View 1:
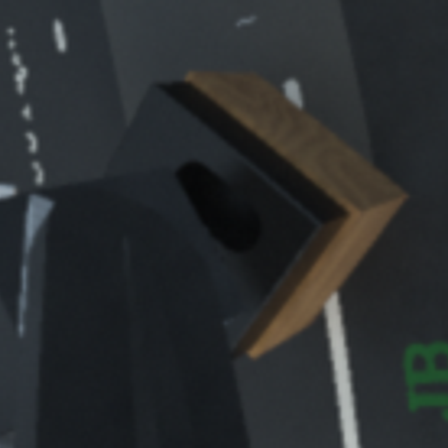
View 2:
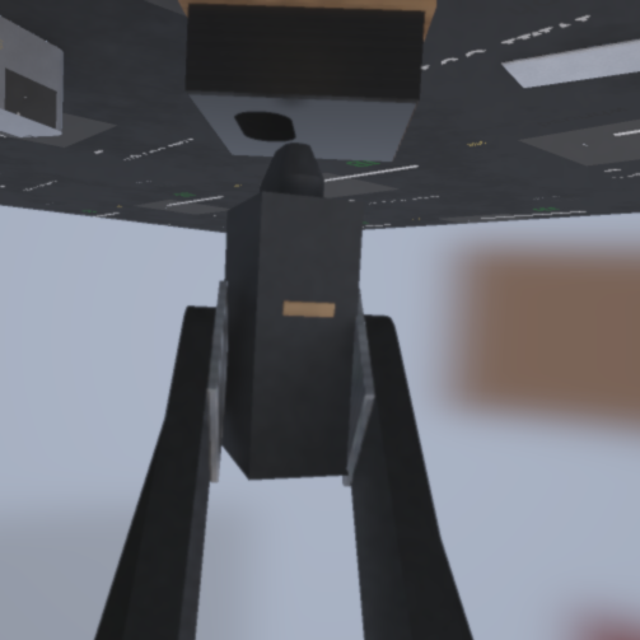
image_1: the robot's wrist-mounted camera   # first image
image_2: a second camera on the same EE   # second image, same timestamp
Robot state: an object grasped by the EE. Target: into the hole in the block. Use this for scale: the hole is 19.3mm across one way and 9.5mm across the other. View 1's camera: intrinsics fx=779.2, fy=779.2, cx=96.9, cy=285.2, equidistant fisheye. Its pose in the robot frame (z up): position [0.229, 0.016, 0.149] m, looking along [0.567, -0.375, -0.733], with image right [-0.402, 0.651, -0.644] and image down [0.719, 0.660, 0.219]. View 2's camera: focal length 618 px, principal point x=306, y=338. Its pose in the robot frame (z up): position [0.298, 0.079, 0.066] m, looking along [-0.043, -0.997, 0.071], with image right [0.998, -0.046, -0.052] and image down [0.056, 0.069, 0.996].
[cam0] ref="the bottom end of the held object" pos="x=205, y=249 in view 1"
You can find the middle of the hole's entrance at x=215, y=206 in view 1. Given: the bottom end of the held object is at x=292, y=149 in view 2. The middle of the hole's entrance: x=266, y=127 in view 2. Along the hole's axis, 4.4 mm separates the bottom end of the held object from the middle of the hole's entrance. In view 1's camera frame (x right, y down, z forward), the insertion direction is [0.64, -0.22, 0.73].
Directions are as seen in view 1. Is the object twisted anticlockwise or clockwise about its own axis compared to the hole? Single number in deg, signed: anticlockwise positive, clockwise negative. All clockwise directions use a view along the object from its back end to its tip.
-21
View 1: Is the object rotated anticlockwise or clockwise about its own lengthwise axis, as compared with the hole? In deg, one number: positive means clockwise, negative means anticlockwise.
21
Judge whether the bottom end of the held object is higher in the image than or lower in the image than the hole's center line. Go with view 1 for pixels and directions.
lower
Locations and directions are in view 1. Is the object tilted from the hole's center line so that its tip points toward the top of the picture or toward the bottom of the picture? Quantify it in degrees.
0°
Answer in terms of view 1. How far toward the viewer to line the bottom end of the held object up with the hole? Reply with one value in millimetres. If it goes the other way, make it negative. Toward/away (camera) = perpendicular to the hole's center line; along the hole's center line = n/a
1.4
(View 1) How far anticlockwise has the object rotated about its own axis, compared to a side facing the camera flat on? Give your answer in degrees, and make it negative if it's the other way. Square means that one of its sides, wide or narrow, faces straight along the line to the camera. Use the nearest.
12
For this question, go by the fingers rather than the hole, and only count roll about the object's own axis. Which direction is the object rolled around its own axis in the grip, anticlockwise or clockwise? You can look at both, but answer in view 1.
clockwise
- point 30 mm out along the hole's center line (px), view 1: x=100, y=237
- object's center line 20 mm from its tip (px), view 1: x=131, y=275
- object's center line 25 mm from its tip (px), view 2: x=284, y=301
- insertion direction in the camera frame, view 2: [0.05, -1.00, -0.07]
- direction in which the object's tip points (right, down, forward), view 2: [0.05, -1.00, -0.07]
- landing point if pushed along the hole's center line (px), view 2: x=293, y=121
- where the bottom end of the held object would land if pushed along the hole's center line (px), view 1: x=219, y=245
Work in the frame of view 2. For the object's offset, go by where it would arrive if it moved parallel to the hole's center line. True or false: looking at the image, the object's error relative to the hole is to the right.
True
